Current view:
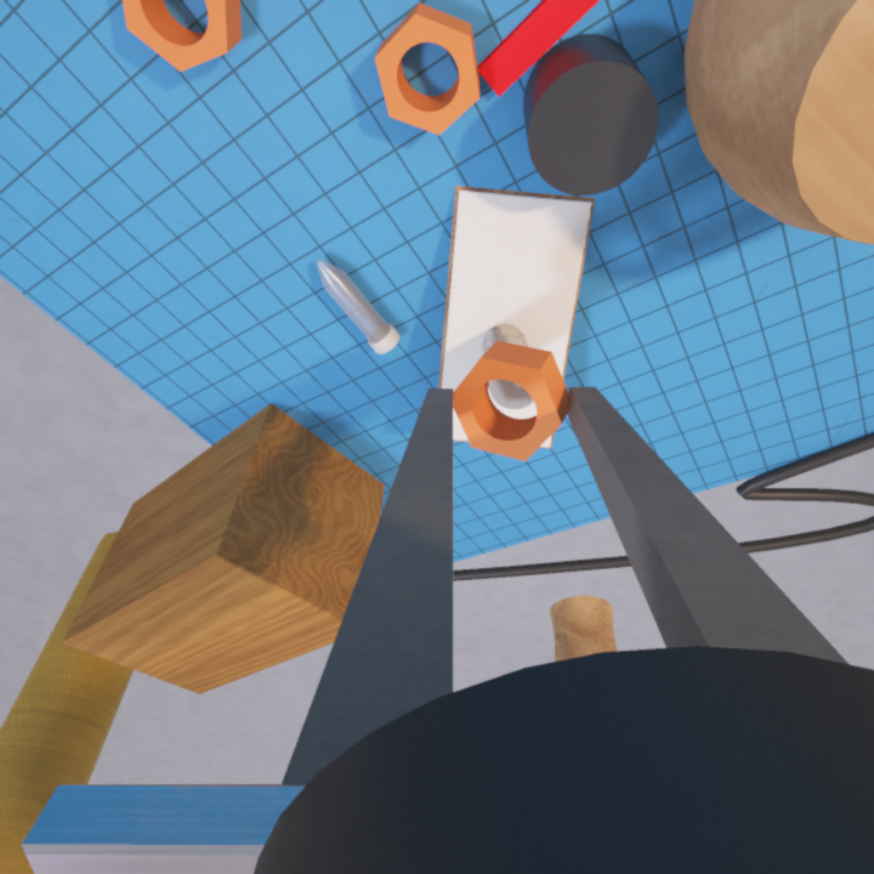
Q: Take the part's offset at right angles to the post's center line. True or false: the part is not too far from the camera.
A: True
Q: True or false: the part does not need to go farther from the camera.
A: False
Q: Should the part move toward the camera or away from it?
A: away
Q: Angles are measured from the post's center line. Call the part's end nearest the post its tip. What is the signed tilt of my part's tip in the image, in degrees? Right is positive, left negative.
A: 20.6°
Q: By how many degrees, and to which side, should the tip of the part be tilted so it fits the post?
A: 20.6° to the left
